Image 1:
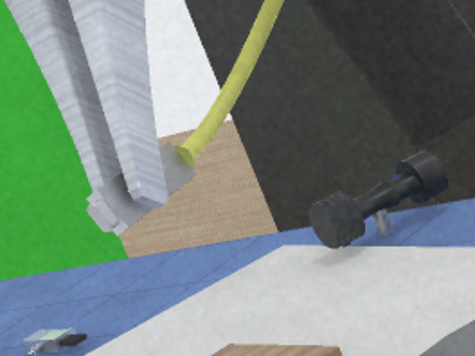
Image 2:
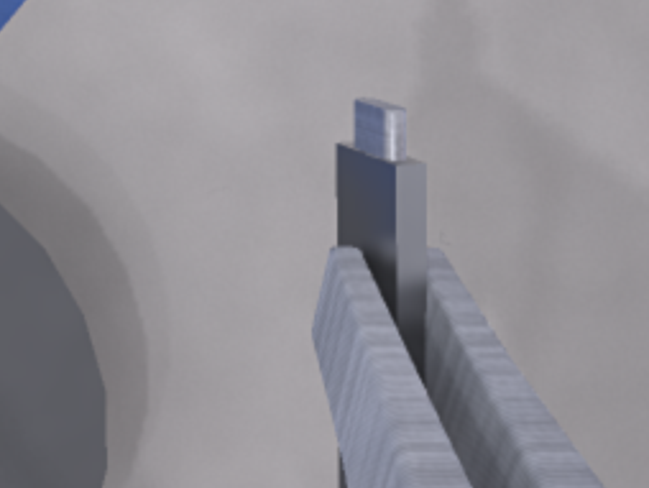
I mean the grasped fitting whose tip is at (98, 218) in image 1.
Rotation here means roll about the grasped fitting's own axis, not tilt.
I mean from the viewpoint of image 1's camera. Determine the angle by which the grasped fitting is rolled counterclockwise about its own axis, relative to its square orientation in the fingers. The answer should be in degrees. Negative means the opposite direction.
13

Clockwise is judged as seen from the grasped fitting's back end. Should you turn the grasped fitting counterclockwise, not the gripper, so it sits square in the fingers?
Yes
